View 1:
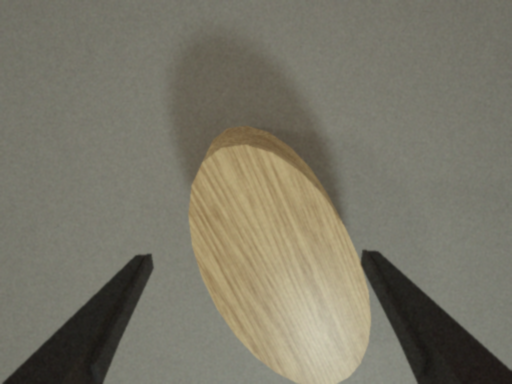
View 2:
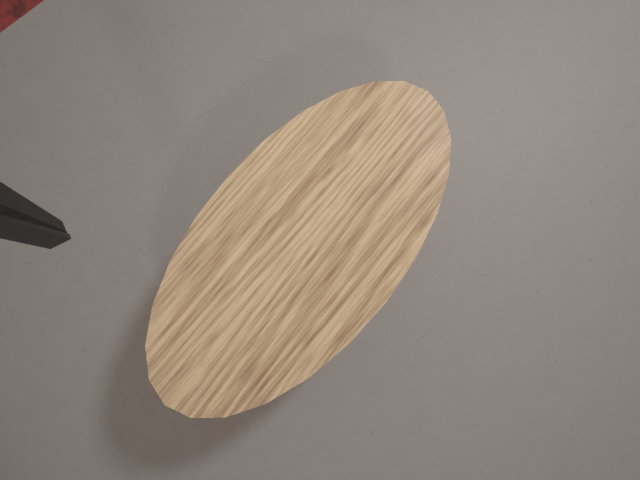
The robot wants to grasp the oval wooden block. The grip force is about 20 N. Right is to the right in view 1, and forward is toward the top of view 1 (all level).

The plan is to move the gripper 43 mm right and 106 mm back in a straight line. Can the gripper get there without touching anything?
Yes
